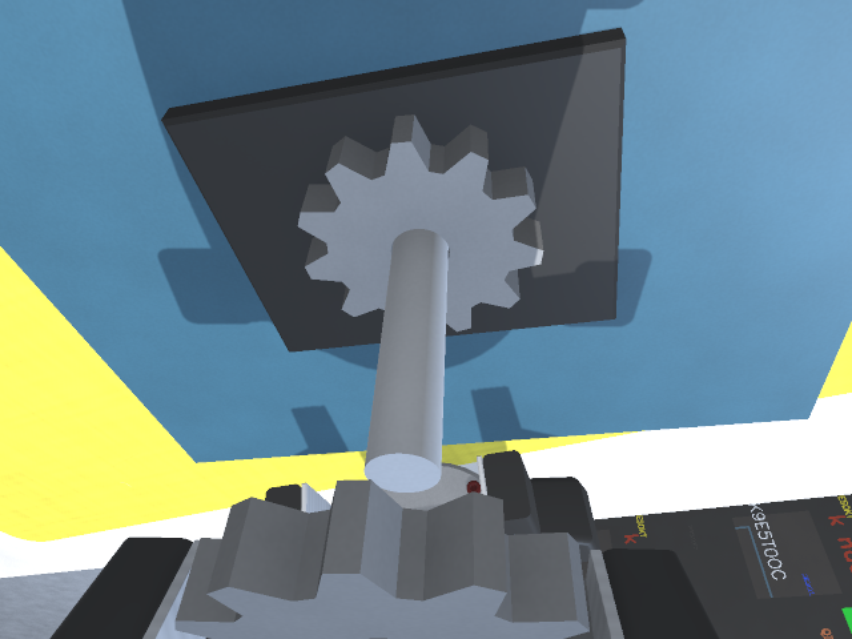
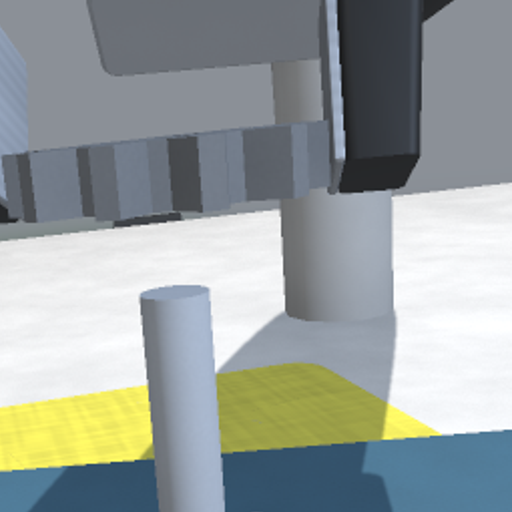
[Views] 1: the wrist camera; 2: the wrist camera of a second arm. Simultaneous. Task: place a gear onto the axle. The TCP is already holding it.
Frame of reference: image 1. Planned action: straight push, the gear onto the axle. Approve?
Yes. It's lined up and straight, so slide it straight on.
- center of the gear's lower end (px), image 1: (394, 574)
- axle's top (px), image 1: (402, 474)
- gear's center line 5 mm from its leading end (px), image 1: (390, 615)
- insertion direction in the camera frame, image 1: [0.04, -0.74, 0.68]
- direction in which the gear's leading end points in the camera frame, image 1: [0.04, -0.74, 0.68]
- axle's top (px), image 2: (174, 292)
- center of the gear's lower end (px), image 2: (166, 199)
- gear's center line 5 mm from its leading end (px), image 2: (163, 167)
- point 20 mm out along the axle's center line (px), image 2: (163, 164)
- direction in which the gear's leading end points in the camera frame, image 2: [0.11, 0.96, 0.25]
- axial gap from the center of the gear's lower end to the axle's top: 14.7 mm
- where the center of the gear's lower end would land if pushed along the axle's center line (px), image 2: (173, 292)
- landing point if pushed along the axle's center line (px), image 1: (402, 473)
